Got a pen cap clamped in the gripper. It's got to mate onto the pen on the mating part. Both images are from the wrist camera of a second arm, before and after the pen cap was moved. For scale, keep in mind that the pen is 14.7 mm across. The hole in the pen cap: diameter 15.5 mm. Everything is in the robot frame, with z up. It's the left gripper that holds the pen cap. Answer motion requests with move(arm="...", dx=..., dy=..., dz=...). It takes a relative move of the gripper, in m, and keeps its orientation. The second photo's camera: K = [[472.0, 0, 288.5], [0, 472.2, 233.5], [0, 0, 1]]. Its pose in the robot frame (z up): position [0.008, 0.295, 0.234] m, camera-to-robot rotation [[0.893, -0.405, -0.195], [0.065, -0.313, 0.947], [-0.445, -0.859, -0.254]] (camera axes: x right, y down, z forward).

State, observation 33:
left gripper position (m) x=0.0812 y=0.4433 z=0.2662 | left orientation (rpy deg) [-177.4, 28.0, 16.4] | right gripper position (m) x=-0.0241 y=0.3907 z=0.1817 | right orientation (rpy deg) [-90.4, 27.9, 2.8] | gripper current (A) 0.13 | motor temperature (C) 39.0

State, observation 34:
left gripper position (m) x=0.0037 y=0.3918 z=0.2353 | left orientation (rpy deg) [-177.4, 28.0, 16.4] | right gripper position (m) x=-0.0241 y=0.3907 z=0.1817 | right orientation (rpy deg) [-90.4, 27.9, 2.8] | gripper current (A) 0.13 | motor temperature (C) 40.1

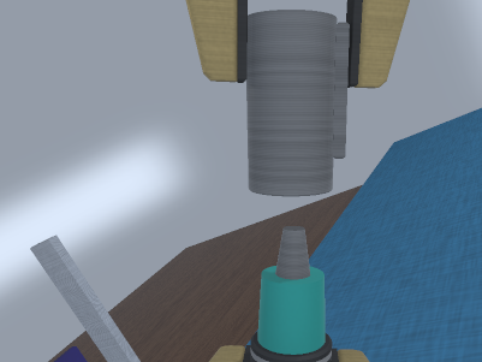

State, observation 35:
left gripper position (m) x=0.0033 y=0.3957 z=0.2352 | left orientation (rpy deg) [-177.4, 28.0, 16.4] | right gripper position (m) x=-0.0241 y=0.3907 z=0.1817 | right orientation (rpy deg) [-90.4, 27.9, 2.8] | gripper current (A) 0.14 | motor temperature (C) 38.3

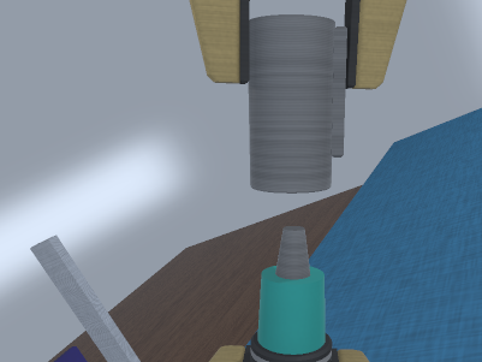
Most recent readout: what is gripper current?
0.14 A
